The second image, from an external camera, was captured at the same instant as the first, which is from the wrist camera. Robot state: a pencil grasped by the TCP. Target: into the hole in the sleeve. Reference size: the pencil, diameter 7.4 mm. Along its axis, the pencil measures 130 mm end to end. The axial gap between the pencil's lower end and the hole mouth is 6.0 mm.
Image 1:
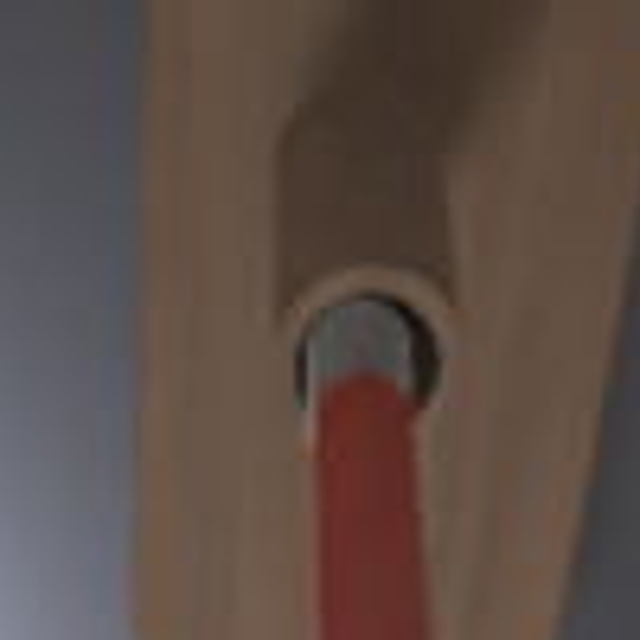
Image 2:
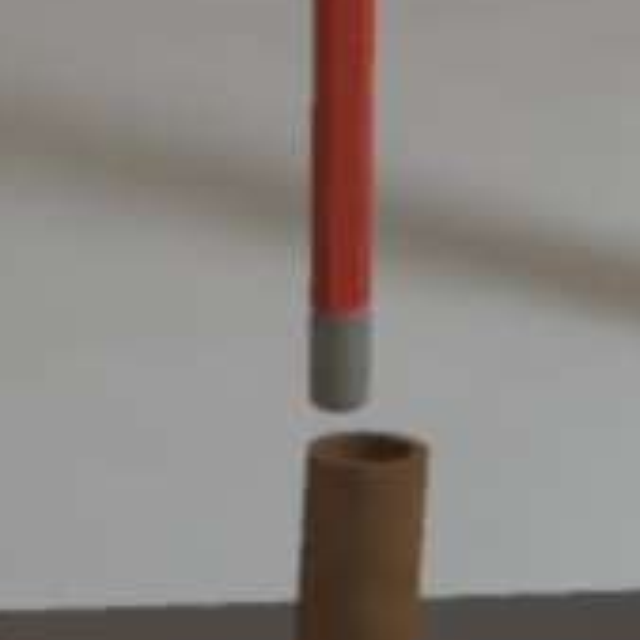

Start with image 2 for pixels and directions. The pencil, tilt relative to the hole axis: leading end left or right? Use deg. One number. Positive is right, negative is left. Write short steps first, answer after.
Leading end at [338, 406]
30 mm back along its center line: [341, 169]
If it were straight, that would be at [354, 169]
The difference has a component of 13.1 px left
At about 8.48 px/mm, that's 13.1 / 8.48 = 1.5 mm
Its tail end leans asin(1.5 / 30) = 3° that way, so its leading end points right
So: 3
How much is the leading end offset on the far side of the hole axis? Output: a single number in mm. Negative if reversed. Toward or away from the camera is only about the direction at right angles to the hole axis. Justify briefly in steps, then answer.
Image 2: leading end at [338, 406], hole at [368, 448]
Image 1: leading end at [357, 347], hole at [366, 369]
Let g be the gap along the axis, d the offset away from image 2's camera, and s the offset to the right in image 2
s ≈ -3.9 mm
In image 2 it looks 5.1 mm out along the axis: 0.95 g + 0.31 d = 5.1
In image 1 it looks -0.6 mm across the axis (right is positive): 0.95 d - 0.33 s = -0.6
Solving: g = 6.0 mm, d = -2.0 mm
So: -2.0
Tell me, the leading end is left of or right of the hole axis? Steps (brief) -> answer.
Leading end at [338, 406], hole at [368, 448]
Gap along the axis ≈ 6.0 mm
Pushed straight in, it lands at [335, 452]
Its miss has a component of 32.3 px left
Scale that way ≈ 8.37 px/mm
Offset = 32.3 / 8.37 = 3.9 mm
So: left
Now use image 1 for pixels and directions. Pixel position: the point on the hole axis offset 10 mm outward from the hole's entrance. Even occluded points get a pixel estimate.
[369, 431]
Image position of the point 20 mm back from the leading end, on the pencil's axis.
[362, 465]
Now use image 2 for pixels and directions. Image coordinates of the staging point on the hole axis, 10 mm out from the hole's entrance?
[373, 370]
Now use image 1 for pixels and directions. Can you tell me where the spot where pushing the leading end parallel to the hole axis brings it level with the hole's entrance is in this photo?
[355, 311]
